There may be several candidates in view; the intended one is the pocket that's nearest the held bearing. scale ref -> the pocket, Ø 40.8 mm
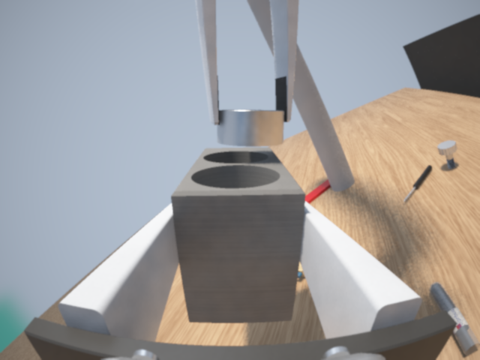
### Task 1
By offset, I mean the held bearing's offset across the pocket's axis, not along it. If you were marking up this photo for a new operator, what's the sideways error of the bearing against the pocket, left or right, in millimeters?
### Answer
Right, 8.9 mm
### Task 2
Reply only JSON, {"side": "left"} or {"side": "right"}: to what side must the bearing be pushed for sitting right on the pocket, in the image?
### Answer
{"side": "left"}
